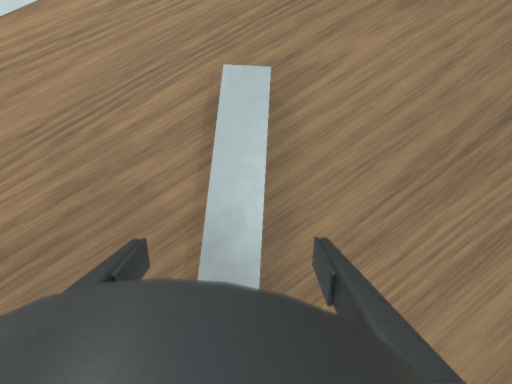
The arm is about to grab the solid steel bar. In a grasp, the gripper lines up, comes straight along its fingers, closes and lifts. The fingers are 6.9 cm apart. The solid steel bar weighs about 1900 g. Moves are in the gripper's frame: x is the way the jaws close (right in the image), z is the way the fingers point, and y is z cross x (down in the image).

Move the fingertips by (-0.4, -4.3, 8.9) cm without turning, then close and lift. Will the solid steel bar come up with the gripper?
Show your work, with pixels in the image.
Open fingertips: (184, 129) and (283, 129)
Their height above the table: 4.4 cm
Way in: clear.
Between the pads: nothing. They close 1.5 cm short of it.
Answer: No.
